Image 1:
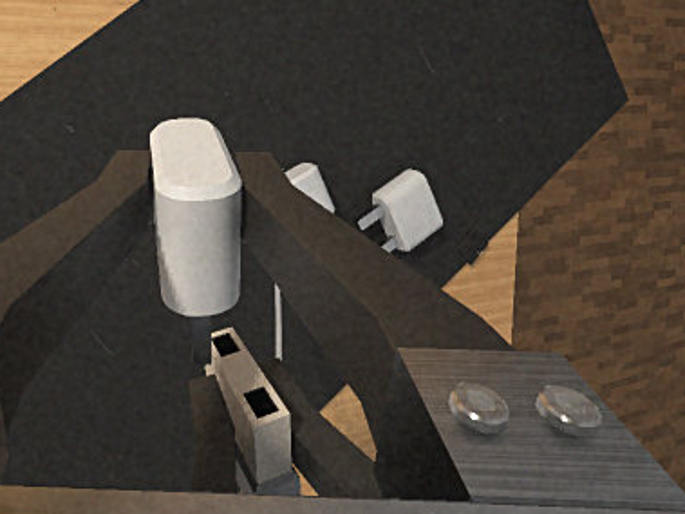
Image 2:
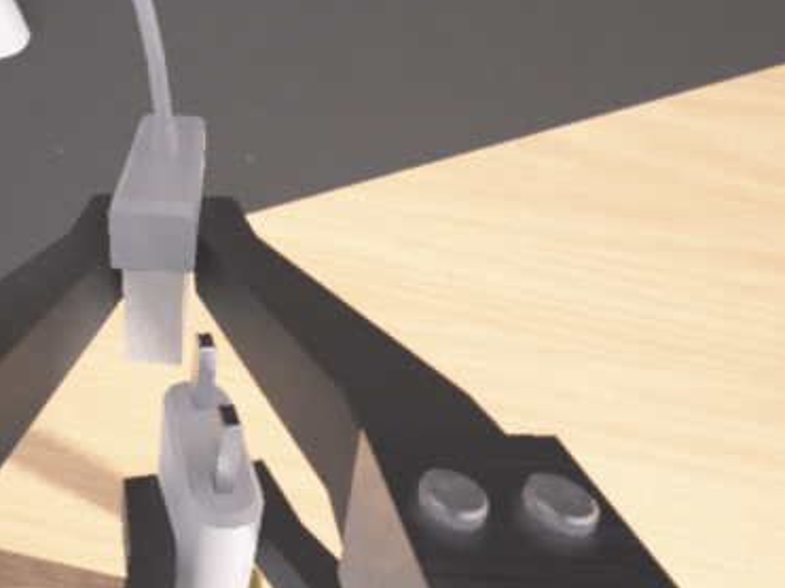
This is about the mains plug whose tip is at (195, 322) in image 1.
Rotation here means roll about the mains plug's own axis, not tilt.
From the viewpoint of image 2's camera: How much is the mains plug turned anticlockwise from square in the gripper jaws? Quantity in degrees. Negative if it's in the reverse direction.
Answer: -7
